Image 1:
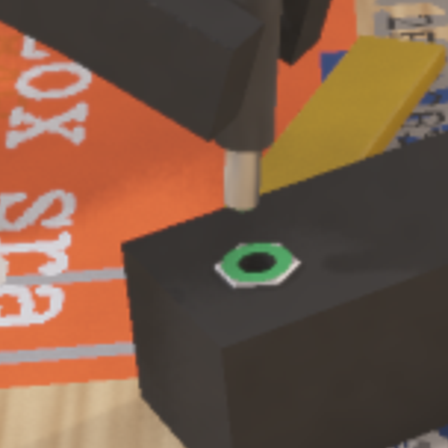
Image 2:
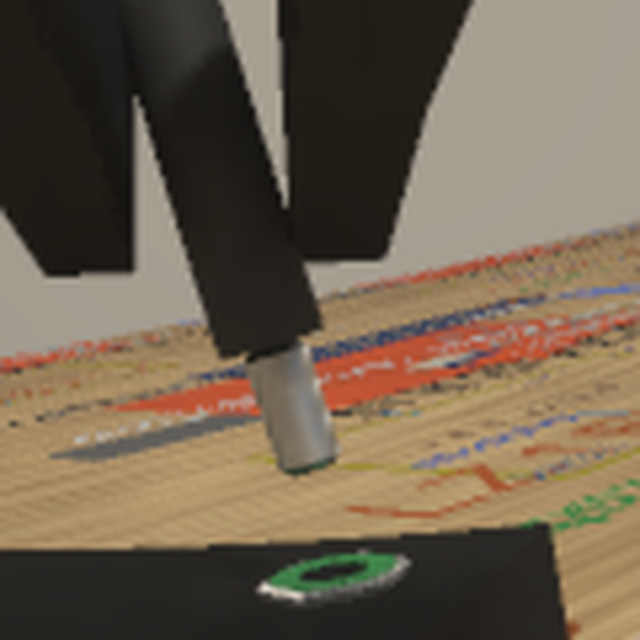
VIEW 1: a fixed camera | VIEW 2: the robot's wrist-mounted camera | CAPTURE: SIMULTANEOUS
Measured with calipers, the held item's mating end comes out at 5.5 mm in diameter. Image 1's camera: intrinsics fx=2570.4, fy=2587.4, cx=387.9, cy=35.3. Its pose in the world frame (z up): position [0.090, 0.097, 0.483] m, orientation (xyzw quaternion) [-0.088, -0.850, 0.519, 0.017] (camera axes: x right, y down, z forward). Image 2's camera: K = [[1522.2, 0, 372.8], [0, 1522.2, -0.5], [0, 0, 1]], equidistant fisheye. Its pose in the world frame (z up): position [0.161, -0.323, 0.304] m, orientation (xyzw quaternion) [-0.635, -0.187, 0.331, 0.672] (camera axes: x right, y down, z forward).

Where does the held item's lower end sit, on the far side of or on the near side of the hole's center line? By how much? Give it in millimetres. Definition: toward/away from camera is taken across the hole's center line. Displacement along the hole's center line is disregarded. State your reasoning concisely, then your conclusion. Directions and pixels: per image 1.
Image 1: leading end at (241, 205), hole at (257, 262)
Image 2: leading end at (313, 469), hole at (333, 571)
Let g be the gap along the axis, d the offset away from image 1's camera, and s the offset to the right in image 1
s ≈ -1.5 mm
In image 1 it looks 8.8 mm out along the axis: 0.85 g + 0.53 d = 8.8
In image 2 it looks -0.1 mm across the axis (right is positive): -0.78 d - 0.62 s = -0.1
Solving: g = 9.5 mm, d = 1.3 mm
So: far side, 1.3 mm

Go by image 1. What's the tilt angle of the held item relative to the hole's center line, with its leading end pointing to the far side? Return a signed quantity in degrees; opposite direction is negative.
-4

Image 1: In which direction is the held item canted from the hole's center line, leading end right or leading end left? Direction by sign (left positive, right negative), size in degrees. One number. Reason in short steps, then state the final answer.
Leading end at (241, 205)
30 mm back along its center line: (249, 22)
If it were straight, that would be at (223, 29)
The difference has a component of 26.7 px right
At about 6.81 px/mm, that's 26.7 / 6.81 = 3.9 mm
Its tail end leans asin(3.9 / 30) = 7° that way, so its leading end points left
So: 7

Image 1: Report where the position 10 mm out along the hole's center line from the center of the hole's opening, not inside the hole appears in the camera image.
(251, 206)

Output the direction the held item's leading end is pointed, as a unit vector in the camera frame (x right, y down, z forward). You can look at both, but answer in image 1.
[-0.06, 0.92, 0.38]

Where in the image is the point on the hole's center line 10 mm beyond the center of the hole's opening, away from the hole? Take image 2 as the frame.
(313, 459)

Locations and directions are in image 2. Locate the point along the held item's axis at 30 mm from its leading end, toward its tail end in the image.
(203, 127)

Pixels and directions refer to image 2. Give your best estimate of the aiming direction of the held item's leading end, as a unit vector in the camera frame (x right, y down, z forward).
[0.31, 0.94, -0.16]

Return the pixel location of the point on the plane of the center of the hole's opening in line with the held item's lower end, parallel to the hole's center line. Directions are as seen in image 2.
(333, 577)

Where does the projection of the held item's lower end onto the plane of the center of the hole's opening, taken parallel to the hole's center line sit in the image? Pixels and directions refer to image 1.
(246, 259)
